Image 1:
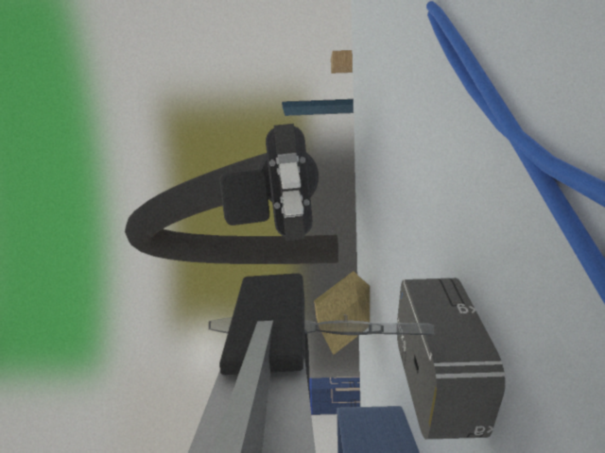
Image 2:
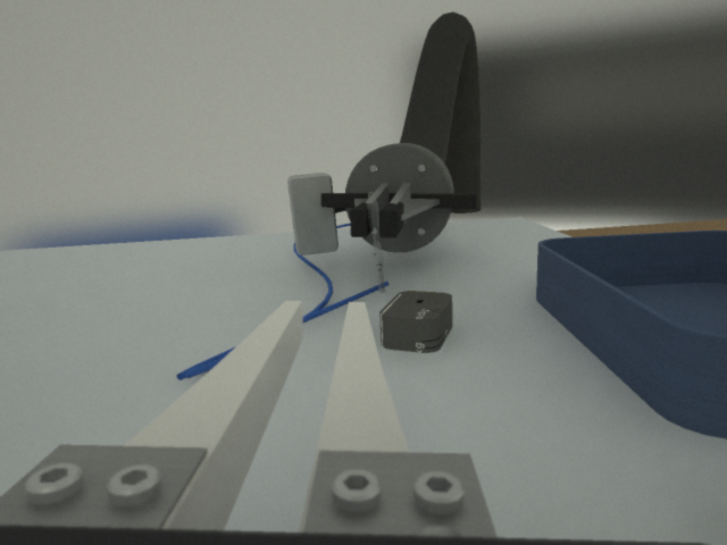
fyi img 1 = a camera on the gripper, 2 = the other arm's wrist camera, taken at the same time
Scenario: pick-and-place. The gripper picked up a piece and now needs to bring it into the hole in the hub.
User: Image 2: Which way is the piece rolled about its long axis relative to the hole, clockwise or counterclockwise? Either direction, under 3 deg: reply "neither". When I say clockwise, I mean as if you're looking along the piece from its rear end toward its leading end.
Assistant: Counterclockwise

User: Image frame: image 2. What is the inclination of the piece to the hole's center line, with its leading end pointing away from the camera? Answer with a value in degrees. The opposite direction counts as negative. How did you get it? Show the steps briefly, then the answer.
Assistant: If it were straight, the piece would be seen about 73° from end-on
It's seen about 74° from end-on
Its rear end leans 74 - 73 = 1° farther from the camera, so its leading end points closer to the camera
So: -1

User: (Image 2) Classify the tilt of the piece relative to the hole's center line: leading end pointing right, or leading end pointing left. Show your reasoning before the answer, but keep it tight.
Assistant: Leading end at (382, 291)
50 mm back along its center line: (372, 201)
If it were straight, that would be at (378, 200)
The difference has a component of 6.0 px left
At about 1.89 px/mm, that's 6.0 / 1.89 = 3.2 mm
Its rear end leans asin(3.2 / 50) = 4° that way, so its leading end points right
So: Right

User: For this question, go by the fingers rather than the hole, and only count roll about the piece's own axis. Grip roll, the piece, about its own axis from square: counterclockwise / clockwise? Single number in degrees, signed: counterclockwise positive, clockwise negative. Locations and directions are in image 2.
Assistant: 29

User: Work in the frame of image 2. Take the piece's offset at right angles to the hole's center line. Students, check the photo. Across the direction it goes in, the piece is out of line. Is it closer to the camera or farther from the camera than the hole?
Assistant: Farther
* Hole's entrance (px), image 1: (416, 364)
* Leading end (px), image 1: (431, 329)
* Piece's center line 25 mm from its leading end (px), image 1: (330, 327)
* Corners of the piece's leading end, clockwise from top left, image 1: (428, 323), (434, 324), (434, 335), (428, 333)
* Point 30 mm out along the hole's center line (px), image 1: (314, 367)
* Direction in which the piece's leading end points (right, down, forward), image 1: [1.00, 0.02, 0.02]
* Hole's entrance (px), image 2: (419, 301)
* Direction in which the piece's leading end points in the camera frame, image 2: [0.11, 0.97, 0.23]
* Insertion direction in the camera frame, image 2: [0.05, 0.97, 0.25]
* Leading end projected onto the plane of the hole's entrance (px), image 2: (382, 293)
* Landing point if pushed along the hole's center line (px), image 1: (435, 328)

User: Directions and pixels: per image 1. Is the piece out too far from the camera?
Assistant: No

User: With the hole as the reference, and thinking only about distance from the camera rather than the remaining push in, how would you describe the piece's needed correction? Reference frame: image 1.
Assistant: Further from the camera

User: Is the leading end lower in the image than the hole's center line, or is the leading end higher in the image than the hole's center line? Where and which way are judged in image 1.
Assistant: Higher

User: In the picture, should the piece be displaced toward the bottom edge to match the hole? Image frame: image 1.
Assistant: Yes
